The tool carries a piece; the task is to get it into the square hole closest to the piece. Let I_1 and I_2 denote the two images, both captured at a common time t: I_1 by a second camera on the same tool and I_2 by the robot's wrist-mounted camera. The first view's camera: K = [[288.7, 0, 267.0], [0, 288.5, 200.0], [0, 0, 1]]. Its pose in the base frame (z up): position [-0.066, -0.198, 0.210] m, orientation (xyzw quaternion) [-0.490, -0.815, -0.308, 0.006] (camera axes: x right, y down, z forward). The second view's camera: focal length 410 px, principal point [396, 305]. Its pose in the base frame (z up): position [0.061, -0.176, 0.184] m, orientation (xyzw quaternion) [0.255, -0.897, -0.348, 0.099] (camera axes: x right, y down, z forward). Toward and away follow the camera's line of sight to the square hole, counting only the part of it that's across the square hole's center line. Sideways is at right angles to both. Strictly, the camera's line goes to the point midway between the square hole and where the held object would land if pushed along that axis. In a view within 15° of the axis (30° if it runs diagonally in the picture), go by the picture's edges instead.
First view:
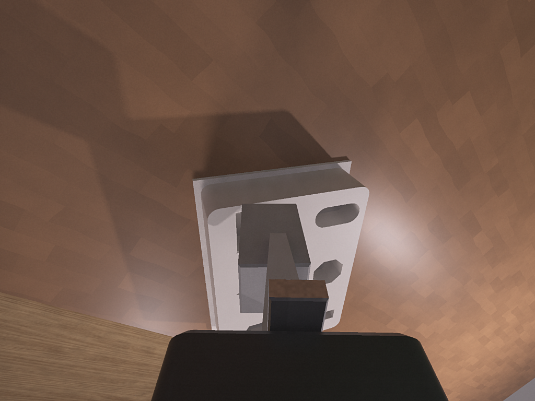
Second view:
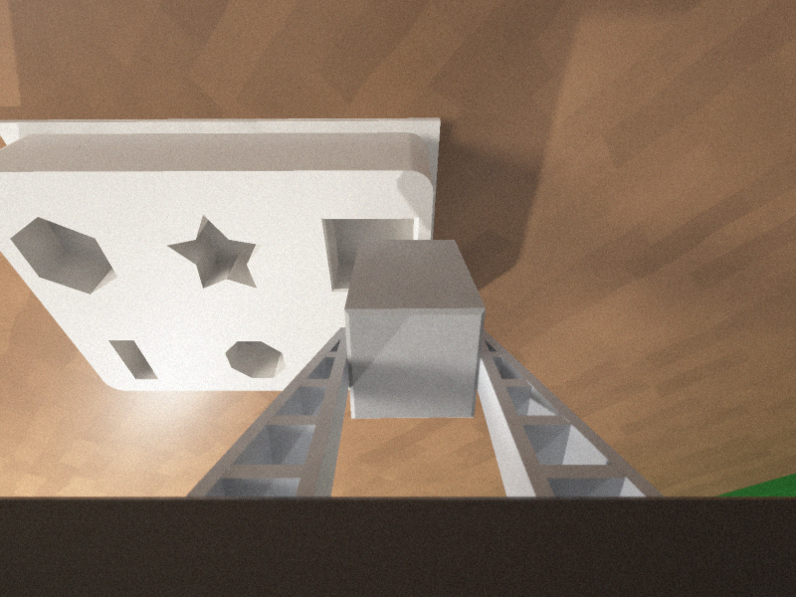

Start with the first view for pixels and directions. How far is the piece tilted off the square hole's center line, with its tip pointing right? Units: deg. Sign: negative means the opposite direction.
14.2
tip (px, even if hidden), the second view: [406, 282]
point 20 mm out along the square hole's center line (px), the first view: [268, 246]
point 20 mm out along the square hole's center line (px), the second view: [369, 288]
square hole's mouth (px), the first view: [260, 229]
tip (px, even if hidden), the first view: [268, 224]
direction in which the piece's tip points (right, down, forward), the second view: [-0.01, -0.45, 0.89]
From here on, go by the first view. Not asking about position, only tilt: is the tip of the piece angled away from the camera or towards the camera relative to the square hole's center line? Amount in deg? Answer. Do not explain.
away, 7.0°
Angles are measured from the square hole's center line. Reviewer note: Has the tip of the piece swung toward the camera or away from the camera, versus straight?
The tip has swung 7.0° away from the camera.
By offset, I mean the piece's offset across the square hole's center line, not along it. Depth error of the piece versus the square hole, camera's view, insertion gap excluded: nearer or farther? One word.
nearer
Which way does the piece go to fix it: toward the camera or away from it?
Away from the camera, 12.3 mm.
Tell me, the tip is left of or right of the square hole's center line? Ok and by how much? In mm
right, 6.9 mm
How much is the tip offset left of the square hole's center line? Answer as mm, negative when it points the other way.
-6.9
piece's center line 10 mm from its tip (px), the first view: [269, 233]
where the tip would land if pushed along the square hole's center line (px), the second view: [406, 260]
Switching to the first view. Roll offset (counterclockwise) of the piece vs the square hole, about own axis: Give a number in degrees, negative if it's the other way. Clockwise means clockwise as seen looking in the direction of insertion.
-0.2
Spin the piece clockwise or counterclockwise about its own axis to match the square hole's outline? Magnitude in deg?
counterclockwise, 0.2°
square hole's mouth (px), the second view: [372, 257]
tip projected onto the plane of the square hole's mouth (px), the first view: [262, 213]
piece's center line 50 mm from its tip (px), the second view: [412, 352]
